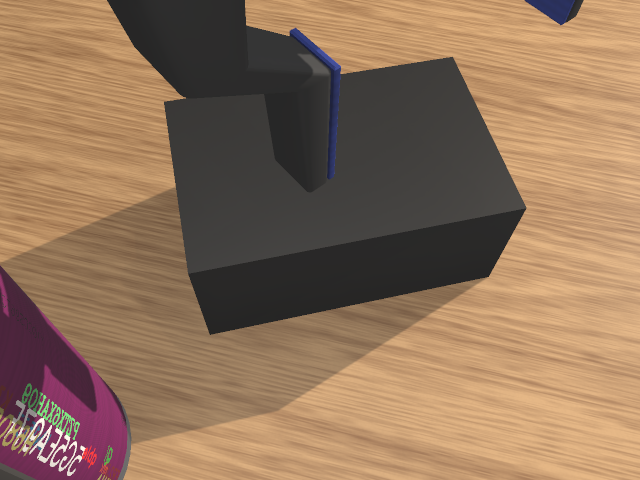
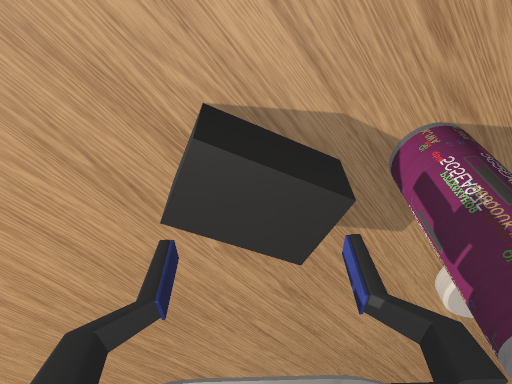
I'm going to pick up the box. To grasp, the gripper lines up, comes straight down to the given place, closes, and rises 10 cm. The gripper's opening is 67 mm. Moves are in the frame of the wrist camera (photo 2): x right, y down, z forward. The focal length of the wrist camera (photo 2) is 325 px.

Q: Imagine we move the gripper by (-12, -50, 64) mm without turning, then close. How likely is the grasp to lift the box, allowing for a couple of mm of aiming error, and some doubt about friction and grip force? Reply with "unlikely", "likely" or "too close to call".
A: unlikely

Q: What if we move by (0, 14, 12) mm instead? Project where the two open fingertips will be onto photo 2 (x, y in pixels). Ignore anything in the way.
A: (183, 276) and (336, 271)

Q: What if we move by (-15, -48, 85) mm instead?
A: (184, 153) and (285, 150)

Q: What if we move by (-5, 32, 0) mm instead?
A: (163, 327) and (330, 323)

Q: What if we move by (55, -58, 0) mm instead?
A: (312, 105) and (480, 100)

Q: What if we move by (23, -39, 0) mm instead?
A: (234, 152) and (401, 147)

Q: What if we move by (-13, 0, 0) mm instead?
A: (144, 248) and (311, 244)

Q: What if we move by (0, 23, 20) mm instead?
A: (187, 291) and (331, 287)

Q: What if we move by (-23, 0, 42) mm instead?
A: (151, 234) and (278, 231)
